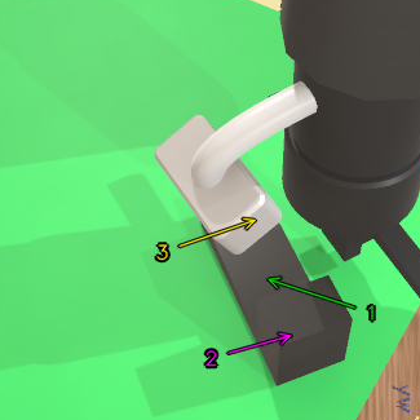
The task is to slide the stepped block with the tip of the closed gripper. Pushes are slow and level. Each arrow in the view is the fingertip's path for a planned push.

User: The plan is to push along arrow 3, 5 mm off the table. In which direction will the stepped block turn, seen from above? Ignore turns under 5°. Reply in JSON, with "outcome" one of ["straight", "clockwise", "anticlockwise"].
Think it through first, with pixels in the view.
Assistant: The push goes from (179, 246) to (254, 220).
In the view, it goes mostly right.
The center of mass is at (281, 298). Projected to the push's height, it's at (281, 307).
The push's line passes above the center of mass.
Pushing right, above the center of mass, turns it clockwise.
Answer: {"outcome": "clockwise"}
